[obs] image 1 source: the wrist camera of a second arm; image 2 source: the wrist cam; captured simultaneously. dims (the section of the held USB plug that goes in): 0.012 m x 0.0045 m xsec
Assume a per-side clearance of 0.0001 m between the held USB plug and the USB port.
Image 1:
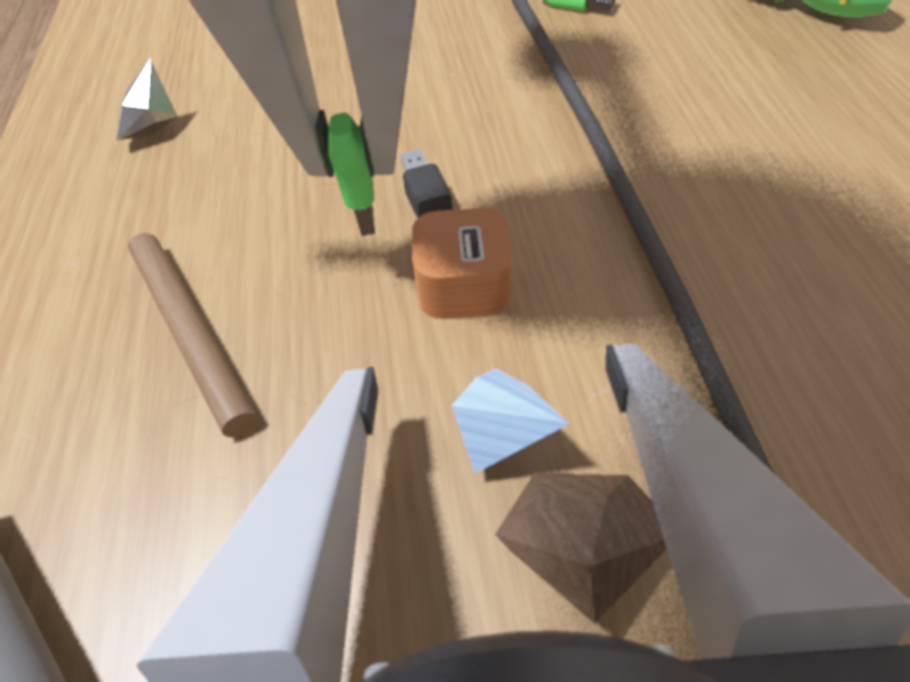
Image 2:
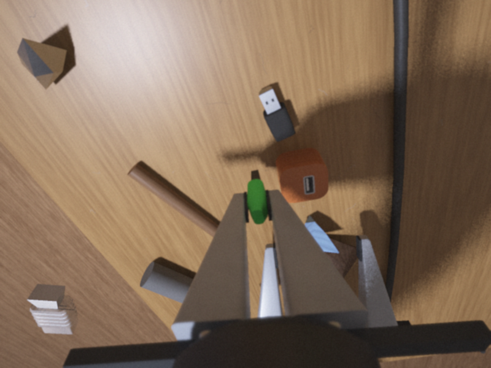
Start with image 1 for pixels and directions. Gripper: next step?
Tilt the held USB plug's rear end 2 degrees right, pivoting on its leading end. Turn it 3 degrees clockwise, as seen from its rear end. Shift the held USB plug 30.3 mm right and 13.9 mm towards the camera. Then push it straight in.
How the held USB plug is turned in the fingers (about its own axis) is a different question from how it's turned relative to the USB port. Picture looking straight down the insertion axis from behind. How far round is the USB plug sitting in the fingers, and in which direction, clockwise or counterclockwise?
9° counterclockwise
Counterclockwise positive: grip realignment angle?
-9°
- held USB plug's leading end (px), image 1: (367, 222)
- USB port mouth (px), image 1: (471, 243)
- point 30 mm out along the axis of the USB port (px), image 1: (468, 161)
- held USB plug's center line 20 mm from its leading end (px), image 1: (353, 170)
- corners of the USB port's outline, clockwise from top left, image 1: (461, 229), (477, 228), (480, 258), (464, 259)
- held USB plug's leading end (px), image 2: (256, 178)
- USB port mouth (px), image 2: (309, 185)
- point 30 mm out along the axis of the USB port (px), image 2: (321, 217)
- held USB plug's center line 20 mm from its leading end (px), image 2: (257, 198)
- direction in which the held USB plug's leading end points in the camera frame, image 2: [0.02, -0.59, 0.81]
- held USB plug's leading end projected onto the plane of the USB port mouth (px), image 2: (256, 177)
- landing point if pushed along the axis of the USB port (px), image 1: (367, 222)
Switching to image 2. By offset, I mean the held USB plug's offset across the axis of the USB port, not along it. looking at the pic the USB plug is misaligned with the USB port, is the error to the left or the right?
to the left
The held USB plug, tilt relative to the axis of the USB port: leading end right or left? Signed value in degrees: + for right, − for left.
2
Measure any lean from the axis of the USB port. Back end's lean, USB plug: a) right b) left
b
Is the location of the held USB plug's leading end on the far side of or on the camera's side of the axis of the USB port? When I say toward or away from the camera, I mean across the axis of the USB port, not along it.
camera's side
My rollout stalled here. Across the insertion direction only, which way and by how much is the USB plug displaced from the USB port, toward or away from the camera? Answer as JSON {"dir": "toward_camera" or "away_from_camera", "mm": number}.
{"dir": "toward_camera", "mm": 14.6}
